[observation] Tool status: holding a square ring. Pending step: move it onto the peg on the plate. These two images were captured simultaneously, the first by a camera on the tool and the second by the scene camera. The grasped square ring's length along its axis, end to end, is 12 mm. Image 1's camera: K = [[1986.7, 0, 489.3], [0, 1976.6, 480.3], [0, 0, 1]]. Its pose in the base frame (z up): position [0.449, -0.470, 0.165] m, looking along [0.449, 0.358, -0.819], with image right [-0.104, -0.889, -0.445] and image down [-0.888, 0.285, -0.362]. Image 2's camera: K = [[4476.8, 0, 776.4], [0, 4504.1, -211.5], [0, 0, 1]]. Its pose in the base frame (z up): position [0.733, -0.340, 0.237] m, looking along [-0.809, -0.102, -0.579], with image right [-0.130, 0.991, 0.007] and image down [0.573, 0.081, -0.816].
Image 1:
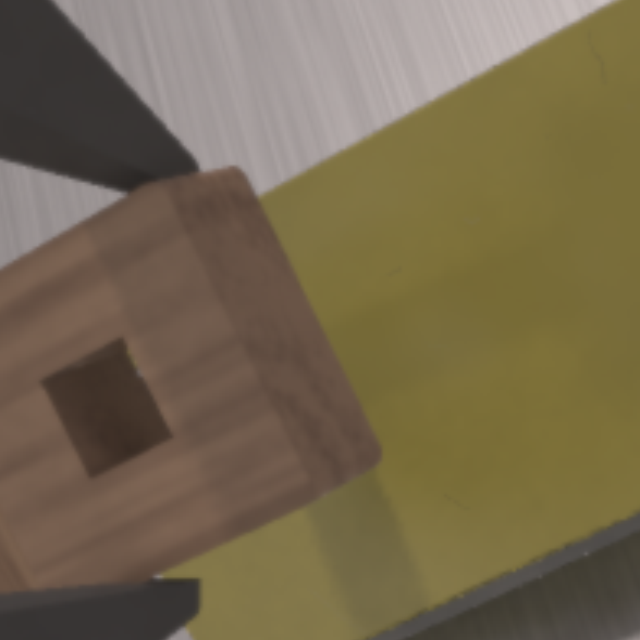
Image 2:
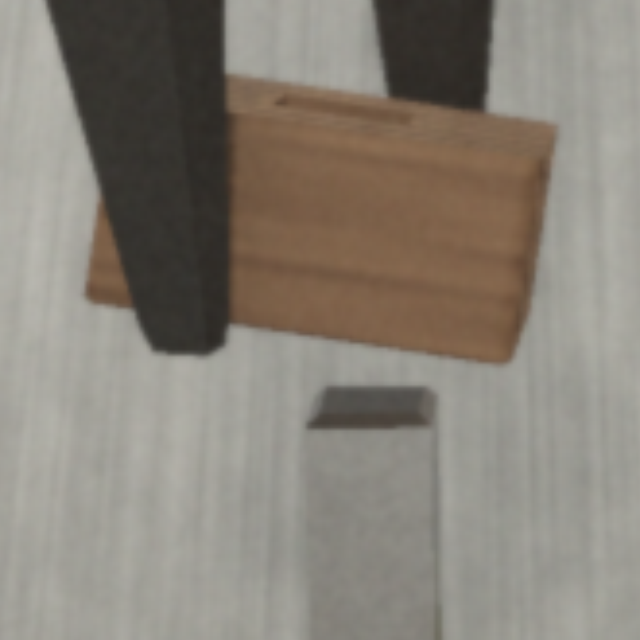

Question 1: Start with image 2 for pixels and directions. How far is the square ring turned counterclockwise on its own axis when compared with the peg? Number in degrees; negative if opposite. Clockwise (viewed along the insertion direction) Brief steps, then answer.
Across its leading end, its midline runs from [110, 277] to [520, 339]
Matched to the peg, that would run from [109, 277] to [521, 338]
So it's rolled about 1° clockwise
Answer: -1

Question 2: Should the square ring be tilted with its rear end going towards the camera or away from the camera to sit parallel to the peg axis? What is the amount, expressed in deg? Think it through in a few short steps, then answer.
If it were straight, the square ring would be seen about 76° from end-on
It's seen about 82° from end-on
Its rear end leans 82 - 76 = 6° away from the camera, so its leading end points towards the camera
Answer: towards, 6°

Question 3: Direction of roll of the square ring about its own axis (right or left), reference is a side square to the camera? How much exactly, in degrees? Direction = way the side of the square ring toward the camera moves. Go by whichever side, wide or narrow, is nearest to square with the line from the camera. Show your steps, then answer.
Across its leading end, its midline runs from [110, 277] to [520, 339]
Square to the camera, that would run from [108, 279] to [521, 337]
So it's rolled about 4° left
Answer: left, 4°

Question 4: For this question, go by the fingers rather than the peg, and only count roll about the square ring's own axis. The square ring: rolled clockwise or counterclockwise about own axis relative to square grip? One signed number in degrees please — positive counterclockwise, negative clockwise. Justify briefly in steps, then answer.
Across its leading end, its midline runs from [110, 277] to [520, 339]
Square in the fingers, that would run from [136, 270] to [501, 347]
So it's rolled about 23° counterclockwise
Answer: 23

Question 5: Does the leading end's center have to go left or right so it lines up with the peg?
right

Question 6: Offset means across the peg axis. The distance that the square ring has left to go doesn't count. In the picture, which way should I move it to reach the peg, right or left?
right

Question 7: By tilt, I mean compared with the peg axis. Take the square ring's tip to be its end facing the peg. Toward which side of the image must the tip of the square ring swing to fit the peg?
Right

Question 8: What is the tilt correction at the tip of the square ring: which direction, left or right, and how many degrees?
Right, 10°
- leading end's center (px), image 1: [189, 376]
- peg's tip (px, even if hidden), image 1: [186, 393]
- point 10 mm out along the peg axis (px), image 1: [131, 397]
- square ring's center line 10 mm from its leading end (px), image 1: [123, 402]
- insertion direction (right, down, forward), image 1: [0.28, -0.07, 0.96]
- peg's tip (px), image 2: [372, 399]
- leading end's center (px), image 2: [315, 308]
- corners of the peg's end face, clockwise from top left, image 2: [326, 386], [424, 385], [419, 412], [318, 413]
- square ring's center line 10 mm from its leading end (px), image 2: [339, 148]
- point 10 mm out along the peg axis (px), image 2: [369, 241]
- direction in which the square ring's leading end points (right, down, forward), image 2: [-0.15, 0.99, 0.01]
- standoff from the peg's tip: 5.8 mm
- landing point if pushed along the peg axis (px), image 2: [317, 400]
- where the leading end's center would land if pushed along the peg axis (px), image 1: [219, 374]

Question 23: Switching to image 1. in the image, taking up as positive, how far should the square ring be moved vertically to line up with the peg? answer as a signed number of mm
-1.4 mm
